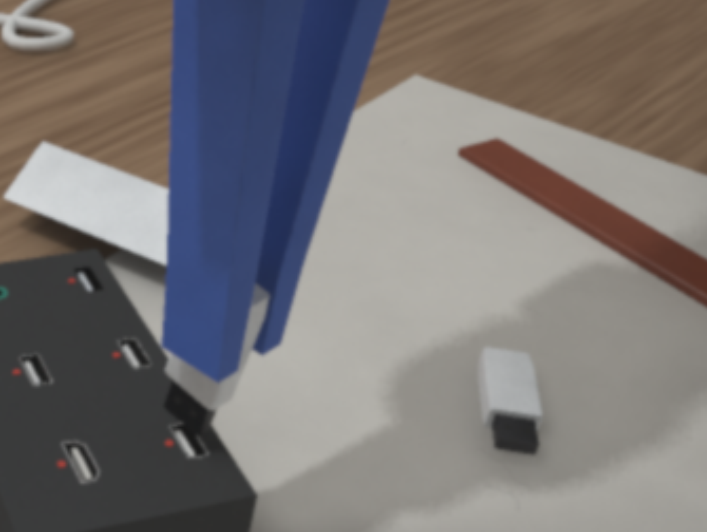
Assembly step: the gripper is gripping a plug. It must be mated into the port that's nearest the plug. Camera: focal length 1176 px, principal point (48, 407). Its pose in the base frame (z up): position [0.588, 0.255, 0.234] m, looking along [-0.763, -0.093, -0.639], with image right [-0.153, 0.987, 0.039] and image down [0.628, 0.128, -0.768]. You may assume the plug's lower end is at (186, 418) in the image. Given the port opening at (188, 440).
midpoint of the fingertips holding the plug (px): (221, 344)
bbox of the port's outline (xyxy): [169, 423, 207, 458]
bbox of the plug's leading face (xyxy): [162, 399, 209, 437]
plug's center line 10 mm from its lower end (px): (196, 391)
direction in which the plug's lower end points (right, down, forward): [-0.16, 0.67, 0.73]
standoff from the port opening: 0.78 cm
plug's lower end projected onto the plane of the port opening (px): (182, 442)

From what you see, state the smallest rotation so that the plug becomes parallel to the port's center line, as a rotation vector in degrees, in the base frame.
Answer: [8, -6, 0]

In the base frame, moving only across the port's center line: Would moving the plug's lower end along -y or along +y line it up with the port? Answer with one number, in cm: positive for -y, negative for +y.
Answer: -0.15

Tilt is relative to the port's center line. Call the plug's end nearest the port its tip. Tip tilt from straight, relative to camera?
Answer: 6° away from the camera.

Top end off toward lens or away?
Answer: toward

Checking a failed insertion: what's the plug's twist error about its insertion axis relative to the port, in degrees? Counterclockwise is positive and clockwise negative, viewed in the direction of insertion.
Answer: 25°

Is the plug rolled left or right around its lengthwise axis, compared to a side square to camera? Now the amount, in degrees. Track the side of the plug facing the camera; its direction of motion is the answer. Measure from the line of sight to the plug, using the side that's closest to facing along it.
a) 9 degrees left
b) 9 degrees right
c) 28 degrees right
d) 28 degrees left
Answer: d

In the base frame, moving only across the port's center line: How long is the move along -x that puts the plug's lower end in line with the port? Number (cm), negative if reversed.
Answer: 0.11

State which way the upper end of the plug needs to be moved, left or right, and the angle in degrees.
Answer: Left, 8 degrees

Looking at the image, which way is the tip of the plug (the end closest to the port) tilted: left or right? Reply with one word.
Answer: left

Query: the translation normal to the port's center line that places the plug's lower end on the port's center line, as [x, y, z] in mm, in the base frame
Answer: [-1.1, 1.5, 0.0]

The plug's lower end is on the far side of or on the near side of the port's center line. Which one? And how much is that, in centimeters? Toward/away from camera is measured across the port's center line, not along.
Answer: near side, 0.12 cm
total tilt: 10 degrees
